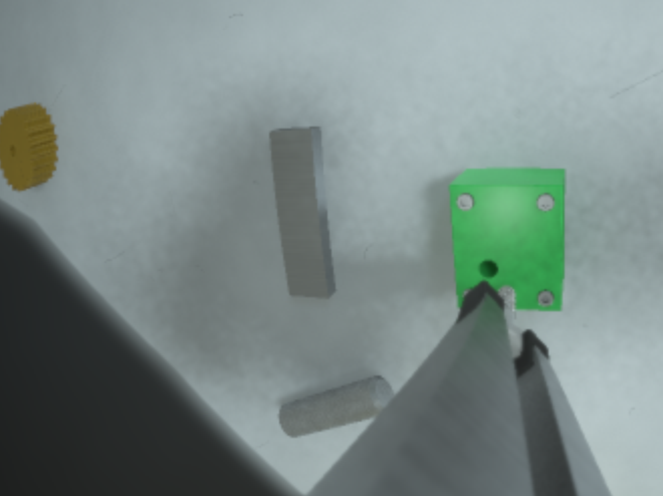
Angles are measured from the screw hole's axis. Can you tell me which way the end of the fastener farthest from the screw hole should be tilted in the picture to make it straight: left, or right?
Left
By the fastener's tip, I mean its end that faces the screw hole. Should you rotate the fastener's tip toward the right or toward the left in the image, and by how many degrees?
Toward the right, 3.9°
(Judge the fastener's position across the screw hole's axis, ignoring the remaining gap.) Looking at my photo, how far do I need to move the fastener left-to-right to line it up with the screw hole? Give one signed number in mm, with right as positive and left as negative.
-8.8 mm
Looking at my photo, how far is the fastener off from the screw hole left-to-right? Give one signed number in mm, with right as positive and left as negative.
+8.8 mm
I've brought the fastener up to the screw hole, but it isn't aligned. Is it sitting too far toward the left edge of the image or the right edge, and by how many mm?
The right edge, 8.8 mm
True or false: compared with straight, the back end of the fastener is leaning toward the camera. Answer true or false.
true
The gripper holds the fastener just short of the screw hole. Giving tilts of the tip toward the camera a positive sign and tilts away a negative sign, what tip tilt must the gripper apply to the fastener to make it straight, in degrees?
+8.1°
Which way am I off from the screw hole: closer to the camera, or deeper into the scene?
Deeper into the scene.
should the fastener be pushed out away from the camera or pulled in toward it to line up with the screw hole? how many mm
pulled in toward the camera, 5.6 mm
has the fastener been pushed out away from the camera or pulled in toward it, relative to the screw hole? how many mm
pushed out away from the camera, 5.6 mm
